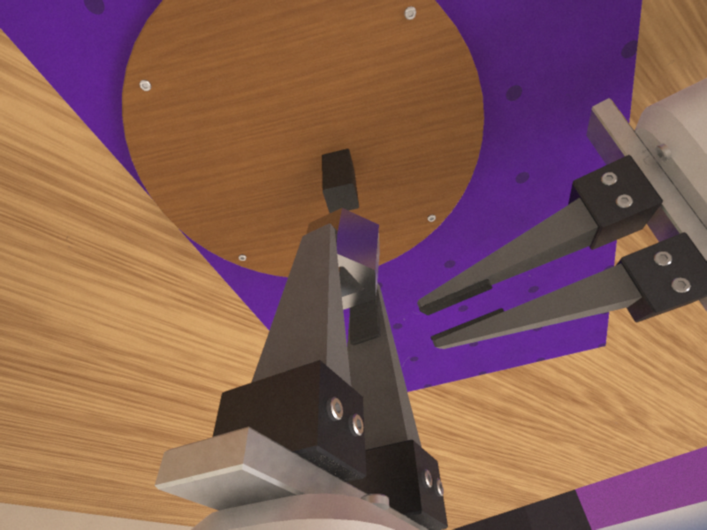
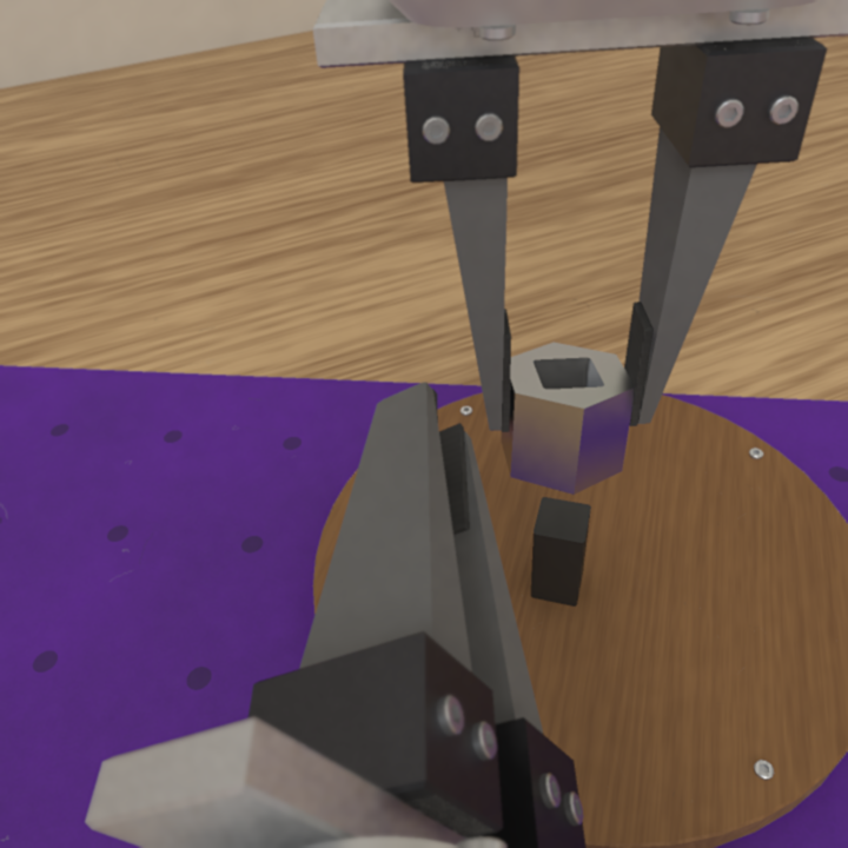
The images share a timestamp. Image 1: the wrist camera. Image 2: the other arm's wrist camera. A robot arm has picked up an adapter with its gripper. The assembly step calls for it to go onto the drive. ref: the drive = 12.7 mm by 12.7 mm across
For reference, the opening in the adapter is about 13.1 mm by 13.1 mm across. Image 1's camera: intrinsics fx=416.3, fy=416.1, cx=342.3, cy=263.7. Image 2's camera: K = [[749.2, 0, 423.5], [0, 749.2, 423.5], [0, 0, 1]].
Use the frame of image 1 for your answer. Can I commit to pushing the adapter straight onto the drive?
Not yet. Tilt the adapter's tail end 10° right, pivoting on its leading end. Twist it 21° clockwise, as seen from its tail end. Shift the adapter 2 mm towards the camera. Then push it straight on.
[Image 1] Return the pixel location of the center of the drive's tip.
(341, 199)
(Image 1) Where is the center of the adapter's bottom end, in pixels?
(345, 238)
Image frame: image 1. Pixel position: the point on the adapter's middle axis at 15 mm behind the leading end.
(340, 267)
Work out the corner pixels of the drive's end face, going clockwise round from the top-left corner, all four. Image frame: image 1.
(321, 190), (353, 182), (359, 208), (329, 214)
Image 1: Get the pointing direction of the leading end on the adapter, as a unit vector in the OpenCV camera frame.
[0.12, -0.72, 0.68]
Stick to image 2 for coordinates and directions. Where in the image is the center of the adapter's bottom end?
(559, 456)
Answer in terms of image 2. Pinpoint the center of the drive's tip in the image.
(562, 519)
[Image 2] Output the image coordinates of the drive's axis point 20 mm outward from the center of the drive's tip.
(567, 463)
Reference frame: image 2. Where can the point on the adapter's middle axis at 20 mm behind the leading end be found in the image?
(566, 381)
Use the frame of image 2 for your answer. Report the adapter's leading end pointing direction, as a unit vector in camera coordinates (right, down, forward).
[0.02, 0.84, 0.55]
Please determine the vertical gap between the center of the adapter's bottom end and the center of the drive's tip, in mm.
22 mm
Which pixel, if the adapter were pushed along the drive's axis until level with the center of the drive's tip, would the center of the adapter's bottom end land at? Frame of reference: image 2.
(554, 517)
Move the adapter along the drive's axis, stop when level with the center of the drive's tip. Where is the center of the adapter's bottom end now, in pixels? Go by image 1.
(342, 203)
